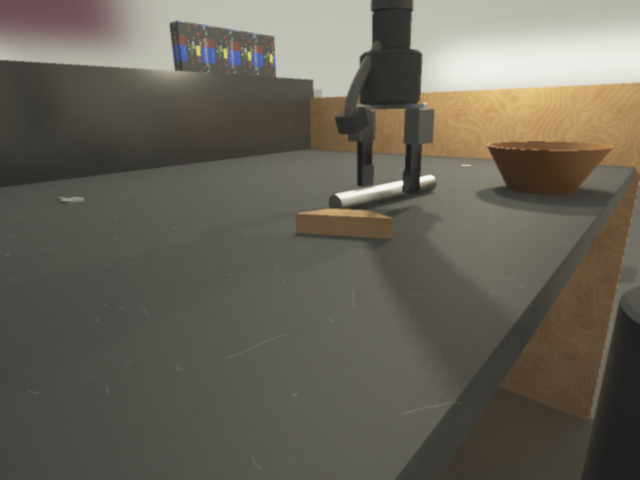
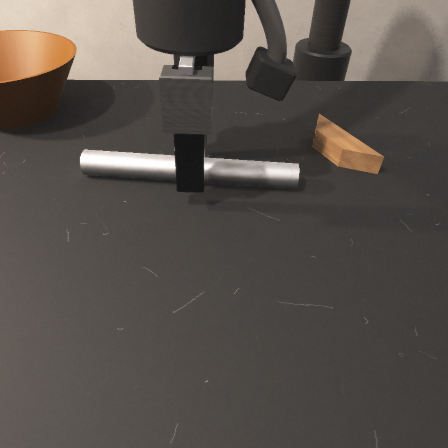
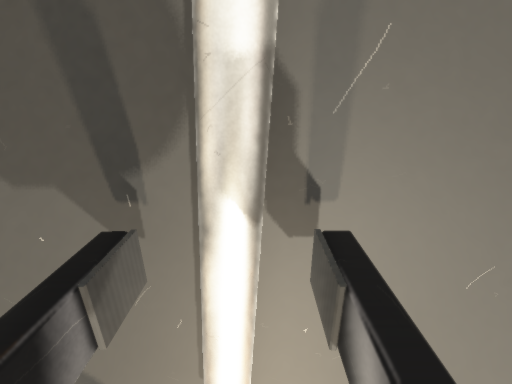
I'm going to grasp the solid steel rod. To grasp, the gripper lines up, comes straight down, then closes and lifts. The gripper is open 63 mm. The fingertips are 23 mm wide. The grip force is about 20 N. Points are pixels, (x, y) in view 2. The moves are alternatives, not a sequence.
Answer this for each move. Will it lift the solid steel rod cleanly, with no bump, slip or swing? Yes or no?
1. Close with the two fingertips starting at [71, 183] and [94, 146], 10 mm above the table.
No
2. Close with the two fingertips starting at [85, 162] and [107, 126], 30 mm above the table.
No
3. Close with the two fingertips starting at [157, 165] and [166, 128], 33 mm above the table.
No
